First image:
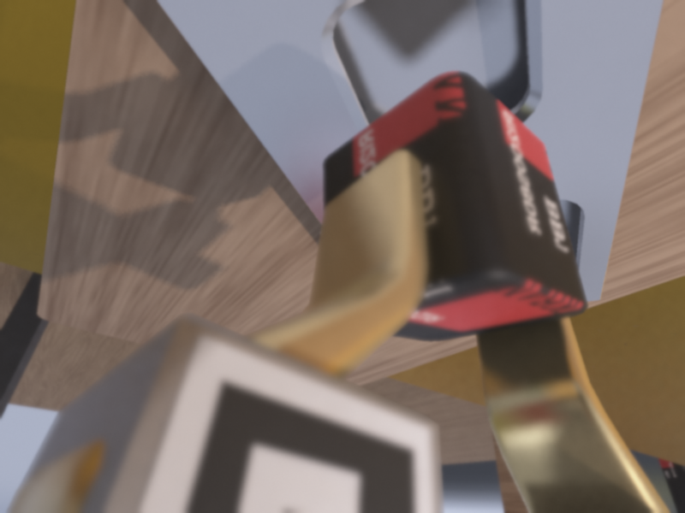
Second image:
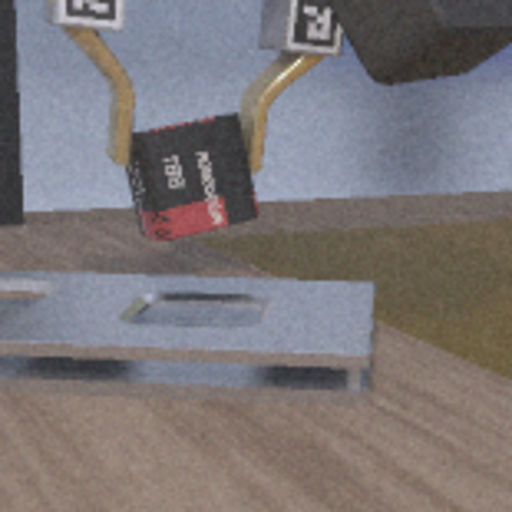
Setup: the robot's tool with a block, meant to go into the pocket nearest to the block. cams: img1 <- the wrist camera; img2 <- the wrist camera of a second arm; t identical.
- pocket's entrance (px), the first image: (435,75)
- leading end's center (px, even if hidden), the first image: (431,156)
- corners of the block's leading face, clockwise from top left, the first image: (318,163), (454,62), (547,149), (418,210)
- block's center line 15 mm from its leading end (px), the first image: (442,233)
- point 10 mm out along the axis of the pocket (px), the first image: (439,106)
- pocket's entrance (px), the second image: (198,308)
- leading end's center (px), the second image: (199,227)
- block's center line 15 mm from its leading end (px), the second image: (187,174)
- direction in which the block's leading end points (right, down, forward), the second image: [0.20, 0.96, 0.18]
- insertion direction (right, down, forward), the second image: [-0.02, 0.98, 0.20]
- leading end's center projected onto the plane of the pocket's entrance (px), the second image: (199,306)
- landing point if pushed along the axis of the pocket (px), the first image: (423,80)
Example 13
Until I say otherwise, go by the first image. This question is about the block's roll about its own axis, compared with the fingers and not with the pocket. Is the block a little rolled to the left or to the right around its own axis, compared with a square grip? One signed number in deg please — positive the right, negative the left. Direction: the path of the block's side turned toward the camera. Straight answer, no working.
1
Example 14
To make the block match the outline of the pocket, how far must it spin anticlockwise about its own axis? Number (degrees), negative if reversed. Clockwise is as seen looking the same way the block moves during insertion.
-25
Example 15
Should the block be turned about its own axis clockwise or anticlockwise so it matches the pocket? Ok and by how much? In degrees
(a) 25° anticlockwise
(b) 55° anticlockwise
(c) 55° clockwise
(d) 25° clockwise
d
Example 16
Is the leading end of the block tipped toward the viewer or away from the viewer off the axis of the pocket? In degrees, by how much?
toward, 12°
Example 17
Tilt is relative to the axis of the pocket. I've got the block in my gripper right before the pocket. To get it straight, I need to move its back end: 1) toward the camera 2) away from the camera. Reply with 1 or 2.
1
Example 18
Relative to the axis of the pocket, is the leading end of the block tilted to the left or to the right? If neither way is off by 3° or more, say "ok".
ok
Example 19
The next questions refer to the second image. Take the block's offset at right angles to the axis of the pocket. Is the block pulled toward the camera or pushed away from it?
pushed
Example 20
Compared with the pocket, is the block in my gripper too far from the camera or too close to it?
It's too far from the camera.
